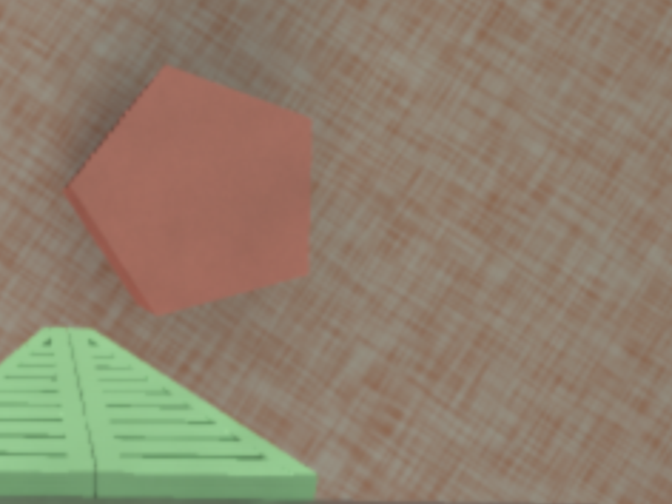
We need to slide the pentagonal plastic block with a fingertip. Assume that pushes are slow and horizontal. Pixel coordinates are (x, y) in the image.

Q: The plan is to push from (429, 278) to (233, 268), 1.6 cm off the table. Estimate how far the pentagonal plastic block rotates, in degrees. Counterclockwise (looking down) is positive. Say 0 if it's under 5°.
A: -25
